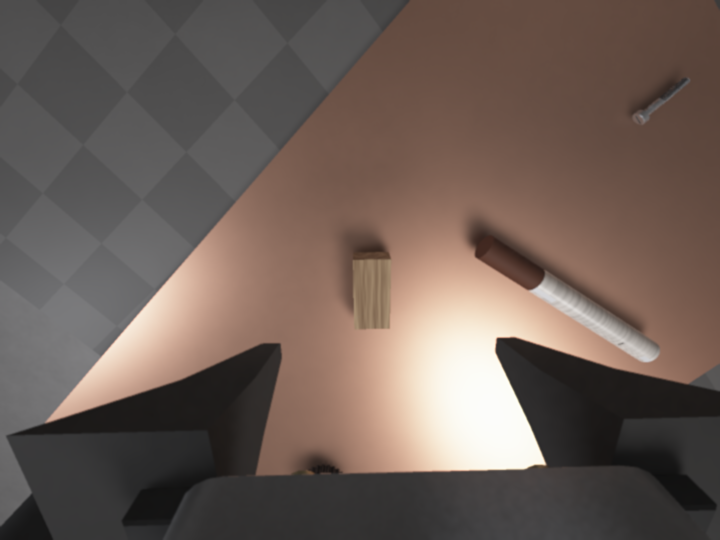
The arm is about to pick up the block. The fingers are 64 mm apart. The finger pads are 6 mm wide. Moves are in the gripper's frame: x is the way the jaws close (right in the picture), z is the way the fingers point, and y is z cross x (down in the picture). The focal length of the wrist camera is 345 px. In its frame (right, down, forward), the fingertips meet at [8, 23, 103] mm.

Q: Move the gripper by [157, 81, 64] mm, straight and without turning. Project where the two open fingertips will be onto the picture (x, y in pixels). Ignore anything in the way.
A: [603, 405] and [719, 402]

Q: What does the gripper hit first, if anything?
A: Nothing

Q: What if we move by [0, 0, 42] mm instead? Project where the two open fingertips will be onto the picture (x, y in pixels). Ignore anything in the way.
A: [302, 294] and [456, 290]

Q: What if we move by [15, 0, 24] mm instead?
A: [336, 313] and [512, 308]

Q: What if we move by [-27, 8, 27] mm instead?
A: [225, 330] and [394, 326]

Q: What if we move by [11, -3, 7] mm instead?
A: [319, 327] and [523, 322]
